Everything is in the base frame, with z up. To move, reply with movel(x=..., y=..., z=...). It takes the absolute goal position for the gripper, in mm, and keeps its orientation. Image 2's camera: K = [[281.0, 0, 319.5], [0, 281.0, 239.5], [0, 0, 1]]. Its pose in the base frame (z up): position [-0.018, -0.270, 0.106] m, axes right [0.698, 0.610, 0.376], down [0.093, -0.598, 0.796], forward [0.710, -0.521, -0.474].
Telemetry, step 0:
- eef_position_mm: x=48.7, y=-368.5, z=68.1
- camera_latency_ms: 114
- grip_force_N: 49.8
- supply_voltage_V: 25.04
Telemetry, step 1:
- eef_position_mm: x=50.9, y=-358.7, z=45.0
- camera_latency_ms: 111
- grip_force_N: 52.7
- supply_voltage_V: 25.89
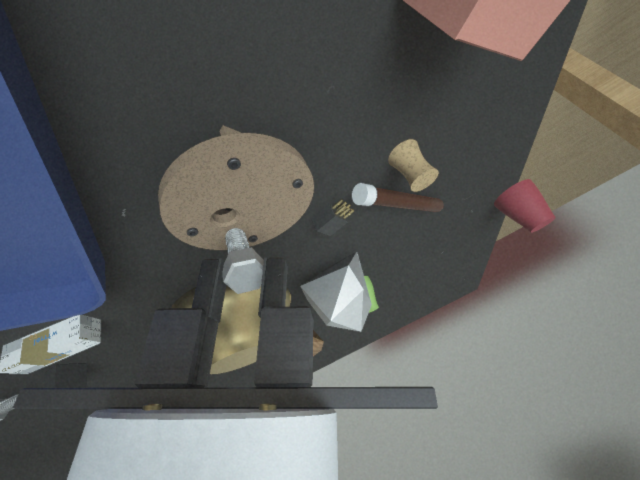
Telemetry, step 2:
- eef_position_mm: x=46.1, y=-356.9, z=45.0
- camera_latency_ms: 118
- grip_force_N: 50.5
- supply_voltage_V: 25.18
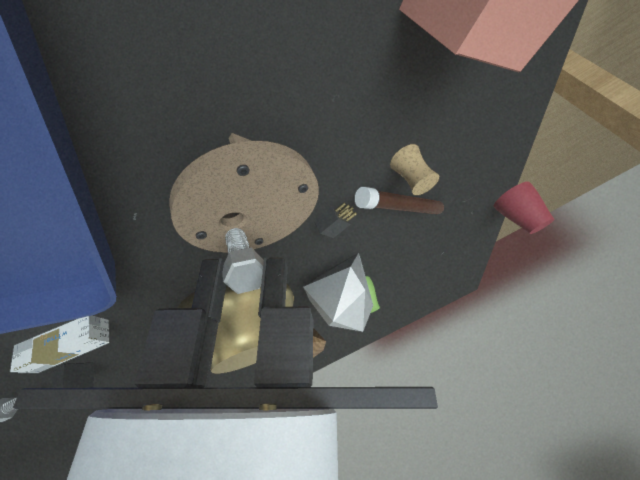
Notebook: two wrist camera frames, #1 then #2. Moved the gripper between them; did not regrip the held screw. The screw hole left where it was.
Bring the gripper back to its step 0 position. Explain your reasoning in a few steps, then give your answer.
Now at x=46.1, y=-356.9, z=45.0
Move by x=2.6, y=-11.6, z=23.1
x: 46.1 + 2.6 = 48.7
y: -356.9 - 11.6 = -368.5
z: 45.0 + 23.1 = 68.1
Final answer: movel(x=48.7, y=-368.5, z=68.1)
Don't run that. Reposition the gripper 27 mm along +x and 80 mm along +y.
movel(x=73.1, y=-276.9, z=45.0)
